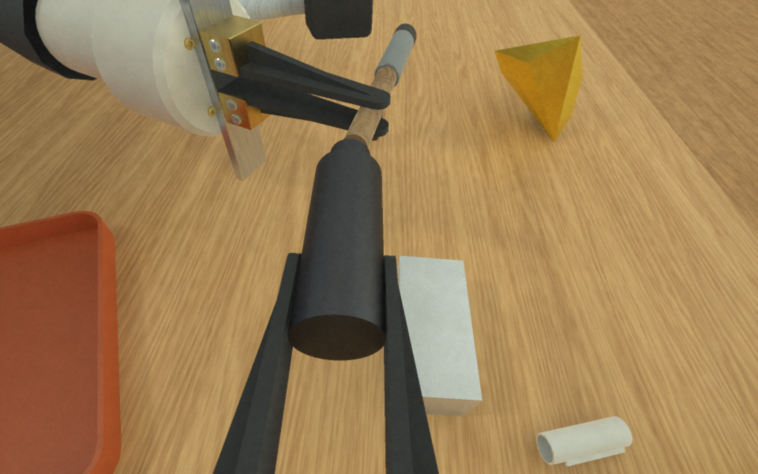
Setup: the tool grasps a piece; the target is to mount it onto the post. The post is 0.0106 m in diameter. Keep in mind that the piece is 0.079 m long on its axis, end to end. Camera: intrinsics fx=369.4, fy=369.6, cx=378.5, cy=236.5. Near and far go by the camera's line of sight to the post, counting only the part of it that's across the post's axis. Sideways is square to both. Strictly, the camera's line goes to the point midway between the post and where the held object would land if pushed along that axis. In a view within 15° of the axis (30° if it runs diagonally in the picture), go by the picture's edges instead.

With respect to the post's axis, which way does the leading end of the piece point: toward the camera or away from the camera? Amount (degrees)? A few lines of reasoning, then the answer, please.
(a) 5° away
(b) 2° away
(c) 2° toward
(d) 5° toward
If it were straight, the piece would be seen about 40° from end-on
It's seen about 35° from end-on
Its back end leans 40 - 35 = 5° toward the camera, so its leading end points away from the camera
=> a
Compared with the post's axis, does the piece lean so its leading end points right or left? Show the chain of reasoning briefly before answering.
Leading end at [350, 155]
50 mm back along its center line: [343, 252]
If it were straight, that would be at [306, 251]
The difference has a component of 33.8 px right
At about 3.29 px/mm, that's 33.8 / 3.29 = 10.3 mm
Its back end leans asin(10.3 / 50) = 12° that way, so its leading end points left
=> left
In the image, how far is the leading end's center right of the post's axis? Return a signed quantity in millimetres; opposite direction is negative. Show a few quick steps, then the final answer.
Leading end at [350, 155], post at [355, 145]
Gap along the axis ≈ 6.8 mm
Pushed straight on, it lands at [354, 145]
Its miss has a component of 0.2 px left
Scale that way ≈ 2.49 px/mm
Offset = 0.2 / 2.49 = 0.1 mm
=> -0.1
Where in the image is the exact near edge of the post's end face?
[359, 136]
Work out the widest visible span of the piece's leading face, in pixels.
40 px
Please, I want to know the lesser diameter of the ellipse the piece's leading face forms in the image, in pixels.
33 px
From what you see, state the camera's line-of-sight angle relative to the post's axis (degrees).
38°
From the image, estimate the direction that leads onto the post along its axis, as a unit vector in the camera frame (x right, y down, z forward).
[0.22, -0.73, 0.65]
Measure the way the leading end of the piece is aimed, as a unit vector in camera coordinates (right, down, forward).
[-0.01, -0.74, 0.67]
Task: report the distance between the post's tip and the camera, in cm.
15.5 cm
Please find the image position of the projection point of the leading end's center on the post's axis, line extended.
[350, 155]
